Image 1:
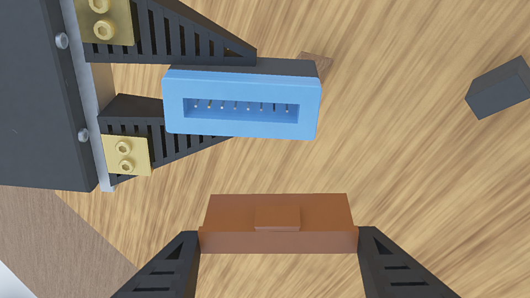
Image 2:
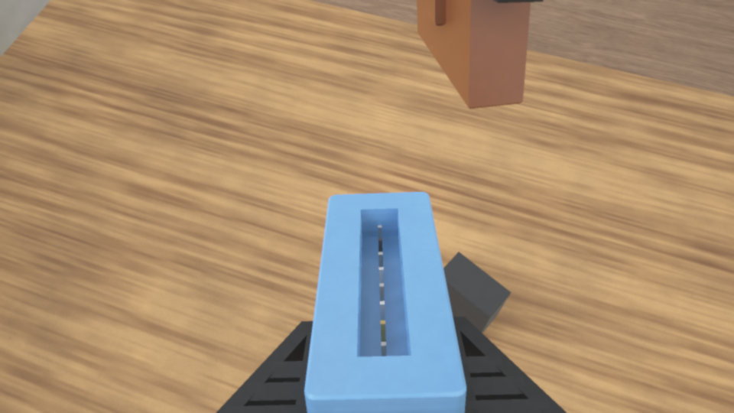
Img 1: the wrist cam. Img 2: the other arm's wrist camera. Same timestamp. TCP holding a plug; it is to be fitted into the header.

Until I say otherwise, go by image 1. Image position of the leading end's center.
(278, 202)
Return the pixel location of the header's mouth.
(241, 111)
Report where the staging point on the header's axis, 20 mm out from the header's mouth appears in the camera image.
(236, 144)
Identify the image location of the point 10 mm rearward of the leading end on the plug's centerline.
(277, 227)
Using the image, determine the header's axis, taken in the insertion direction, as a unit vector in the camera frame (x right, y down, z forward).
[0.02, -0.54, 0.84]
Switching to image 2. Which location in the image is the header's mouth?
(381, 268)
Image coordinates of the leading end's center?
(460, 62)
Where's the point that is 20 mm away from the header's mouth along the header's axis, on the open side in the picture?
(377, 153)
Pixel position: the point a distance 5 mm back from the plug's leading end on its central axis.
(460, 28)
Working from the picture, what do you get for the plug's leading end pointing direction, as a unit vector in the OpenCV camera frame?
[0.08, 0.85, 0.53]
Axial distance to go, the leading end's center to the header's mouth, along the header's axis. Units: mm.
28.7 mm
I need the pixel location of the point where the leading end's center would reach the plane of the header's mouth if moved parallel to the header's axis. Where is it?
(452, 224)
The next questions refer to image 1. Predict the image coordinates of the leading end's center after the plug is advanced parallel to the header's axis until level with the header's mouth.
(277, 147)
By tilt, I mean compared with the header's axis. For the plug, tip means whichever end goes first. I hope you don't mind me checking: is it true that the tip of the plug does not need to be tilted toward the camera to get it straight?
No
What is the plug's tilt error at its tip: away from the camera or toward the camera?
The tip is off by 2° away from the camera.
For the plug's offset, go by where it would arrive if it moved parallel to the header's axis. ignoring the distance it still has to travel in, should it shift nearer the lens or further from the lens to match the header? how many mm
nearer the lens, 12.8 mm
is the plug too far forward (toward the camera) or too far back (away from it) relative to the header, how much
too far back, 12.8 mm
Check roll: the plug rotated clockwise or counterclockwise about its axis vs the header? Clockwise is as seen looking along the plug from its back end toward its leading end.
Counterclockwise
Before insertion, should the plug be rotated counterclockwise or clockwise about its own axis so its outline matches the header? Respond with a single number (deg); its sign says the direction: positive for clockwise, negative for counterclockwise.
5
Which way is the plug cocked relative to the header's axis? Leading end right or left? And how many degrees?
Right, 1°
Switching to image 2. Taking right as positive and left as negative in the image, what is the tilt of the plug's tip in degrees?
2°
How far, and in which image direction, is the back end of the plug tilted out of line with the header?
2° to the left
